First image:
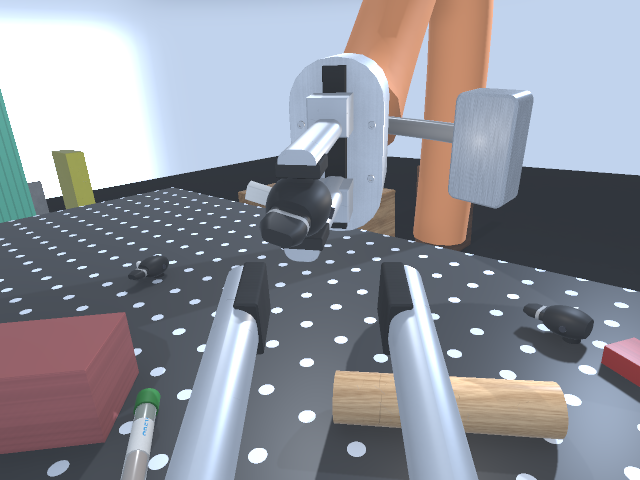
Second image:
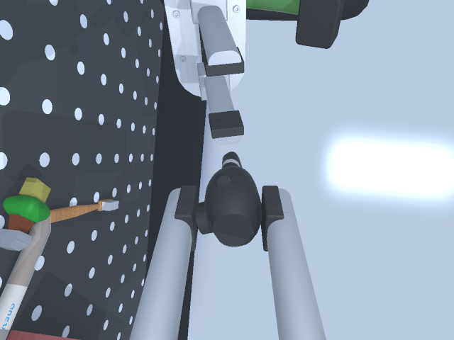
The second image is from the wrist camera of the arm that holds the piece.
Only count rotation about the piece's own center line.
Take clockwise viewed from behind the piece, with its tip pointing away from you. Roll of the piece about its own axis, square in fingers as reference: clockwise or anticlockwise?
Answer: anticlockwise
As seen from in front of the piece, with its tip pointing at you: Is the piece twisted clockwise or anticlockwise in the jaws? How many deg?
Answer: 16 degrees clockwise
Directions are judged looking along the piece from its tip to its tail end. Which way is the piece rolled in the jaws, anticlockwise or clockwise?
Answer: clockwise
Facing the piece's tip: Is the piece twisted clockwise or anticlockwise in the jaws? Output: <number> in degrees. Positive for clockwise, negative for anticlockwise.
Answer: 16
